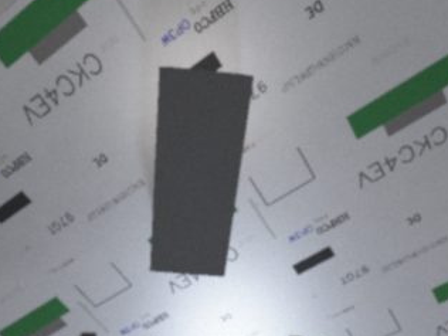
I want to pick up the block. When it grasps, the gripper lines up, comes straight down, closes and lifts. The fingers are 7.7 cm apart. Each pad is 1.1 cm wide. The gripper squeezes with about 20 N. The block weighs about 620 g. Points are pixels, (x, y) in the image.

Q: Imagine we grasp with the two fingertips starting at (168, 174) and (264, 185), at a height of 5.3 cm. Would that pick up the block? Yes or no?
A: No
